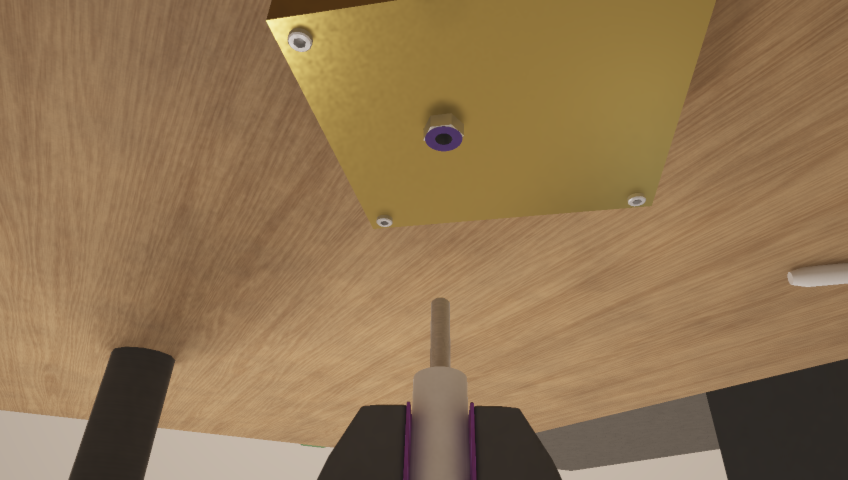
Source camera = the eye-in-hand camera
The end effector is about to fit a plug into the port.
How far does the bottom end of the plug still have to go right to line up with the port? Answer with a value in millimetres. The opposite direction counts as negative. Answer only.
0.6

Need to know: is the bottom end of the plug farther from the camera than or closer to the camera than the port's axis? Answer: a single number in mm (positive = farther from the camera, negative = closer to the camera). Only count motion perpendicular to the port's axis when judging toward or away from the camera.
0.1

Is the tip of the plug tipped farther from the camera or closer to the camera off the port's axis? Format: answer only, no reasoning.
farther

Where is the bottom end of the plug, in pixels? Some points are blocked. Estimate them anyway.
(440, 301)

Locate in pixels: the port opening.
(443, 139)

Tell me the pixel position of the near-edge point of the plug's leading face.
(440, 297)

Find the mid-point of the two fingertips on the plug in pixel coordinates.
(440, 418)

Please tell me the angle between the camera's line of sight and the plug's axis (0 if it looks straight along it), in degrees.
55°

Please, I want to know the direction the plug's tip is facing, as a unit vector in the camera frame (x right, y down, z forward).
[0.02, -0.74, 0.67]

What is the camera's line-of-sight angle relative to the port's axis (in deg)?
49°

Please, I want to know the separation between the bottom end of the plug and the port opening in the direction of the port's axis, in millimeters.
45.2 mm

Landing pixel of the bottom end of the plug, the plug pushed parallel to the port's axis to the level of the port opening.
(441, 139)
